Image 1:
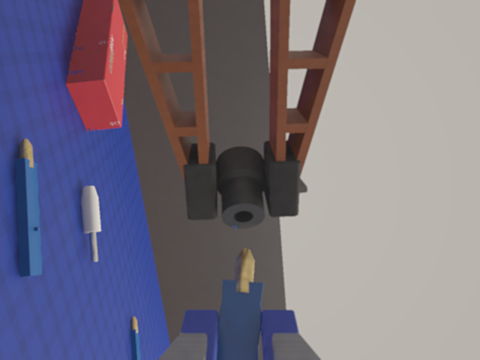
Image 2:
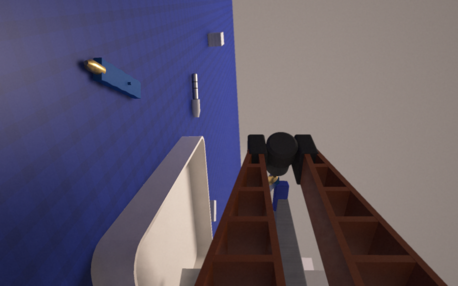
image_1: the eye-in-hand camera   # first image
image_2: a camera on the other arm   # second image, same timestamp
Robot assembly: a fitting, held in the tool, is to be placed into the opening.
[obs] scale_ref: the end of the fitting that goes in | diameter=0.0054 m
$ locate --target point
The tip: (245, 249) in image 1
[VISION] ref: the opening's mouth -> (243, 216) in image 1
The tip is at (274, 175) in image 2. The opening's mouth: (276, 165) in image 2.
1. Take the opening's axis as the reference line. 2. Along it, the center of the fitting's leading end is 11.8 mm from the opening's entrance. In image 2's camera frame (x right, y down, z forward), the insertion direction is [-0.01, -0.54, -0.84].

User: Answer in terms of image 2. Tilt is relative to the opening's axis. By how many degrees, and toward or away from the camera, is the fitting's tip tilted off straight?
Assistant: 8 degrees, toward the camera.

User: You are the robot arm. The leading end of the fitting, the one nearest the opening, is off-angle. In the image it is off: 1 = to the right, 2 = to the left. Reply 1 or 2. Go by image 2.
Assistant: 1

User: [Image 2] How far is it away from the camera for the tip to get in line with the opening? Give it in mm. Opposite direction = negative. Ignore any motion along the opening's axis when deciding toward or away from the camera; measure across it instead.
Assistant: 0.3

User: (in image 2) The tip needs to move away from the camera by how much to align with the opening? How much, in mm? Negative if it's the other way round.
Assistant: 0.3

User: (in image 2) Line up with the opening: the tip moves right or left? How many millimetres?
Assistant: Left, 0.1 mm

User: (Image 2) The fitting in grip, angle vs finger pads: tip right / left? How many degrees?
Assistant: Right, 5°
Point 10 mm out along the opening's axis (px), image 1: (245, 244)
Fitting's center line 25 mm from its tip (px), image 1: (238, 341)
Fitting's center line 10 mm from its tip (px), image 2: (270, 180)
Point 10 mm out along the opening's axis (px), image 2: (274, 173)
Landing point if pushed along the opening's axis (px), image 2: (277, 166)
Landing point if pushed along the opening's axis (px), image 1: (243, 216)

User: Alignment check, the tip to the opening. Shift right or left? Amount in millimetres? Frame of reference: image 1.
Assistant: 0.0 mm
